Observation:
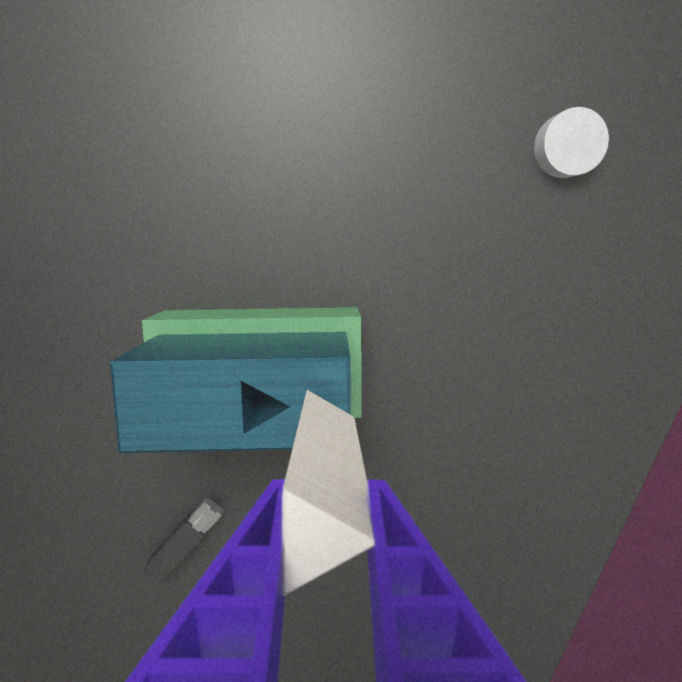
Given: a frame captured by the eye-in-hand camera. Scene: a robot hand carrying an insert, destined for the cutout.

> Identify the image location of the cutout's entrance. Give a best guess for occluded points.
[258, 407]
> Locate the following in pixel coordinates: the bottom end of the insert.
[322, 416]
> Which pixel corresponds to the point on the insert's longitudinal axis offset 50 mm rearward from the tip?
[320, 460]
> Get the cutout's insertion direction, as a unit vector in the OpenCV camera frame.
[-0.02, -0.19, 0.98]
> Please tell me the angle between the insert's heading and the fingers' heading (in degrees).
20°
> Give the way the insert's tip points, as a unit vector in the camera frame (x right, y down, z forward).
[-0.02, -0.08, 1.00]
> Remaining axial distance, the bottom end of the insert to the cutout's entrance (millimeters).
12.9 mm
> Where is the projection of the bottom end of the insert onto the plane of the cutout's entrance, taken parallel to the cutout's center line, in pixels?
[323, 405]
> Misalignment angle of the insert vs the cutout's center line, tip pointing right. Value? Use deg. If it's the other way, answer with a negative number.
1
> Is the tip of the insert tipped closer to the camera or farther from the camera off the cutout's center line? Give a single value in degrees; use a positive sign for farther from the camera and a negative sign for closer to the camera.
6
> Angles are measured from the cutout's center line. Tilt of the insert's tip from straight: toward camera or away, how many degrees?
Away, 6°
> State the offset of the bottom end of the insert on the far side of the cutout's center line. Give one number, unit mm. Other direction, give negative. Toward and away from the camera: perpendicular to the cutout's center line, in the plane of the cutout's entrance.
-6.4
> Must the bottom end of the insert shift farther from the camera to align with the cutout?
Yes
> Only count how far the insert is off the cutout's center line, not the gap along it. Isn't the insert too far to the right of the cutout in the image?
Yes
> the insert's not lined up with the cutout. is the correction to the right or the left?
to the left
